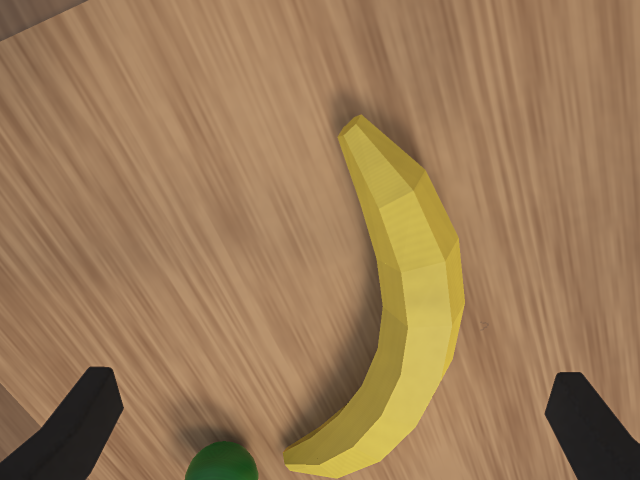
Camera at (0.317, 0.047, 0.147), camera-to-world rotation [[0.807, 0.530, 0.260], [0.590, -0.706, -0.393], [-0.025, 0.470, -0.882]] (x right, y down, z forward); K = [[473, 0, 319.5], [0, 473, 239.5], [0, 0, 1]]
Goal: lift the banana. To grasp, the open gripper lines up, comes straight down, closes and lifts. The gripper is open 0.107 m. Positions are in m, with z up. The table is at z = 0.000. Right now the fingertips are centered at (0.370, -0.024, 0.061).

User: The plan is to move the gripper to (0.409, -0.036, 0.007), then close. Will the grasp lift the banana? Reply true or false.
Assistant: true

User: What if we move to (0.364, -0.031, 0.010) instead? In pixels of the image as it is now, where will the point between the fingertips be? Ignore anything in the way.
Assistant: (305, 286)

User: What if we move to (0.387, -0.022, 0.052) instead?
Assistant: (385, 392)

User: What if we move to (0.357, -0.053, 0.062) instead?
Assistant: (223, 437)

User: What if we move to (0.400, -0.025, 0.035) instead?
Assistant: (406, 375)

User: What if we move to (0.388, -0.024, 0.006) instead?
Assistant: (371, 299)
